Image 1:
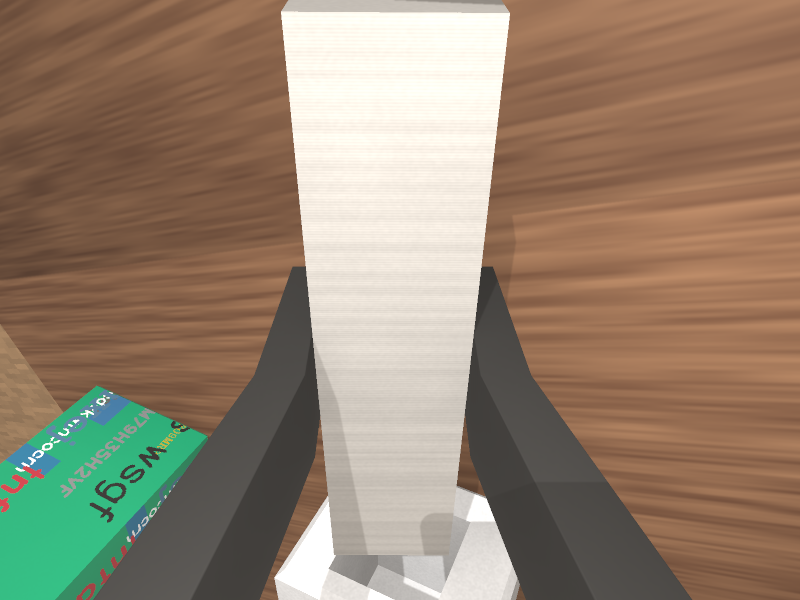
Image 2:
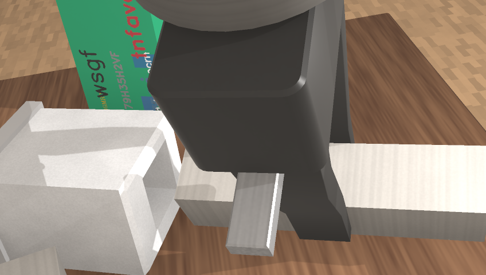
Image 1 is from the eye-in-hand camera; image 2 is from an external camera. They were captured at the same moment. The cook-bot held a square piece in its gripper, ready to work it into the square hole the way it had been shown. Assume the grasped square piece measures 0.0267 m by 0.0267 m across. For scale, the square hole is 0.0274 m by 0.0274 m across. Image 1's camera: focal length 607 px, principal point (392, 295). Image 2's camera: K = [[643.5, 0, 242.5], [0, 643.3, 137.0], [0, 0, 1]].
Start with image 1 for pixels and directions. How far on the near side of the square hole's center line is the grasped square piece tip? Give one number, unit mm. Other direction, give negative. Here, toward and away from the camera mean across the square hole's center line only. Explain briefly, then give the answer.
Image 1: tip at (391, 504), square hole at (401, 544)
Image 2: tip at (190, 183), square hole at (161, 184)
Let g be the gap along the axis, d the offset away from image 1's camera, and s the offset to the right in image 1
s ≈ -2.9 mm
In image 1 it looks 9.1 mm out along the axis: 0.53 g + 0.85 d + 0.01 s = 9.1
In image 2 it looks 12.3 mm out along the axis: 0.92 g + 0.34 d - 0.17 s = 12.3
Solving: g = 11.5 mm, d = 3.6 mm
Answer: -3.6

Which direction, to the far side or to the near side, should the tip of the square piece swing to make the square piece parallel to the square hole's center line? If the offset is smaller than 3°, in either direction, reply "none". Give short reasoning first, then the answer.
Tip at (391, 504)
50 mm back along its center line: (392, 357)
If it were straight, that would be at (393, 353)
The difference has a component of 3.5 px to the near side
At about 3.32 px/mm, that's 3.5 / 3.32 = 1.1 mm
Its rear end leans asin(1.1 / 50) = 1° that way, so its tip points to the far side
Answer: none

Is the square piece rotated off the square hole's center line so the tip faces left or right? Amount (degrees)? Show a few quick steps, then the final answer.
Tip at (391, 504)
50 mm back along its center line: (392, 357)
If it were straight, that would be at (393, 353)
The difference has a component of 1.0 px left
At about 4.98 px/mm, that's 1.0 / 4.98 = 0.2 mm
Its rear end leans asin(0.2 / 50) = 0° that way
Answer: 0°

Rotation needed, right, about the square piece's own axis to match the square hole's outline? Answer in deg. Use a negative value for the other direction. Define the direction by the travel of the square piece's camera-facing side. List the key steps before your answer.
Across its tip, its midline runs from (338, 504) to (444, 504)
Matched to the square hole, that would run from (344, 485) to (441, 525)
So it's rolled about 25° right
Answer: -25
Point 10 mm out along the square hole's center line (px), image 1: (402, 521)
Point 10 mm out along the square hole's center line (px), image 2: (183, 185)
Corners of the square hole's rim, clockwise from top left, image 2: (165, 138), (177, 189), (156, 231), (142, 178)
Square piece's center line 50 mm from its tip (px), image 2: (307, 188)
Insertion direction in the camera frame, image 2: [-0.96, -0.03, 0.27]
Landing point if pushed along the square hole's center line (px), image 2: (165, 182)
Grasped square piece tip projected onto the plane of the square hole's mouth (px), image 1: (391, 531)

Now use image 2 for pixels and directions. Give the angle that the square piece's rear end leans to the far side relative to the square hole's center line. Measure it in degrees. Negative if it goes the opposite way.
-1
